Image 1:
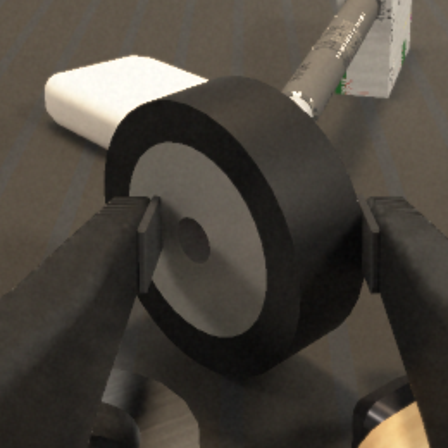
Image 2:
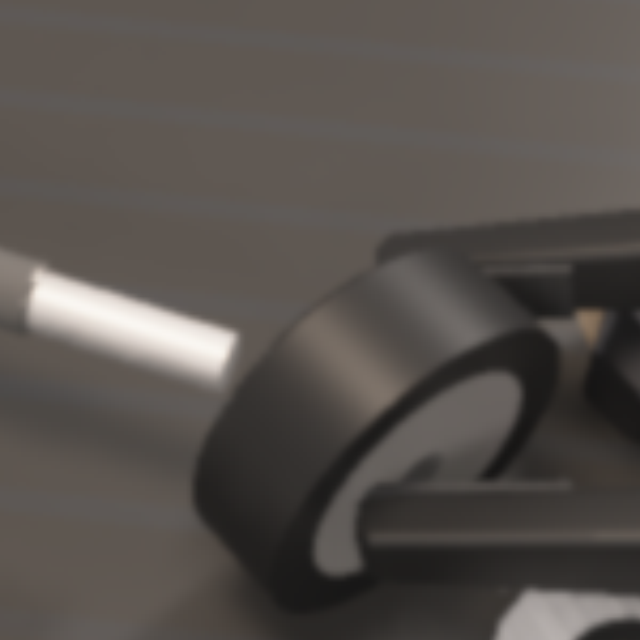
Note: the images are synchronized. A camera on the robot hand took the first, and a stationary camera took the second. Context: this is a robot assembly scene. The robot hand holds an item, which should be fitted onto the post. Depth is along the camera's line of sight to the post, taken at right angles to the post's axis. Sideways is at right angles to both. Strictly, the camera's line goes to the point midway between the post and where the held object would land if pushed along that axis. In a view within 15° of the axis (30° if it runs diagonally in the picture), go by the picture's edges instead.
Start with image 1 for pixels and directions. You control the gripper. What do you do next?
Tilt the item's rear end 26° right and 17° to the near side, pivoting on its leading end. Move the item 3.9 mm left and 0.6 mm to the near side. Then slide it straight on.
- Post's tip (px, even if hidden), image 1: [262, 163]
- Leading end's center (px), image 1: [262, 207]
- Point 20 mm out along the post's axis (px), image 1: [231, 211]
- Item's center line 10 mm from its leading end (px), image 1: [218, 228]
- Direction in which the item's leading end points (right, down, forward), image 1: [0.71, -0.26, 0.66]
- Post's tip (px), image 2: [228, 364]
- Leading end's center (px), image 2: [334, 389]
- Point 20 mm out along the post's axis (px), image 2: [386, 416]
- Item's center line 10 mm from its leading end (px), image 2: [389, 445]
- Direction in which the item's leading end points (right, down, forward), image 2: [-0.60, -0.62, 0.50]
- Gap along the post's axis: 12.7 mm
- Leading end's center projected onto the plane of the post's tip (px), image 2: [236, 357]
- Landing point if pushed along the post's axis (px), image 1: [280, 177]
